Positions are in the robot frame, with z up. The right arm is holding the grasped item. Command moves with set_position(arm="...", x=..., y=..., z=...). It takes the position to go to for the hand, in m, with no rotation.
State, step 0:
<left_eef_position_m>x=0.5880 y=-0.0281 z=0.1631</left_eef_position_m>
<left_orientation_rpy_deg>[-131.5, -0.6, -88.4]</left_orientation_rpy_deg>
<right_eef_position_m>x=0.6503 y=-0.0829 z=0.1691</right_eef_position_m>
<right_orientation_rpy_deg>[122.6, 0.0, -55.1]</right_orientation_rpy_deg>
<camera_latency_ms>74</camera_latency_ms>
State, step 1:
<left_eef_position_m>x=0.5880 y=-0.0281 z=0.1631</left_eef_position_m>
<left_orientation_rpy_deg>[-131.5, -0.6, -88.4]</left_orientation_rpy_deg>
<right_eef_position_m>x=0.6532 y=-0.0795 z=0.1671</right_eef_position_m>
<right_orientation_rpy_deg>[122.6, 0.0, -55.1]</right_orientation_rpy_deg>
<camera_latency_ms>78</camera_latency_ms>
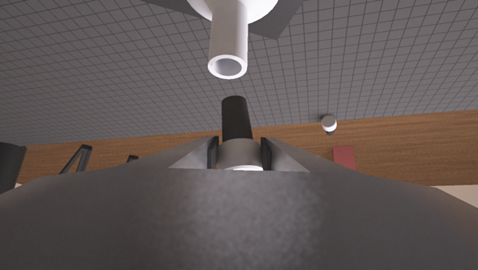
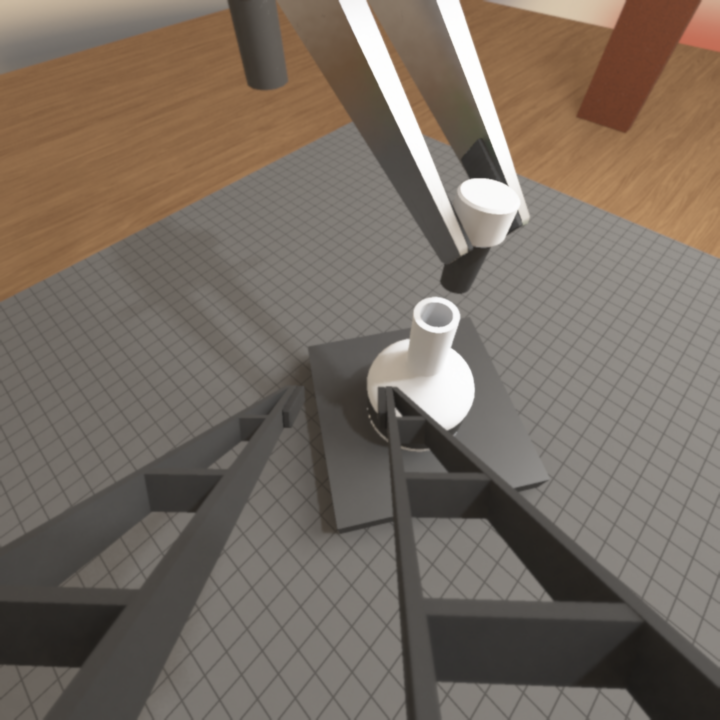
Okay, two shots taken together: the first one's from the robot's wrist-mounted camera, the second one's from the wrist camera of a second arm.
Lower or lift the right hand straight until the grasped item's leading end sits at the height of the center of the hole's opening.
set_position(arm="right", x=0.6532, y=-0.0795, z=0.1459)
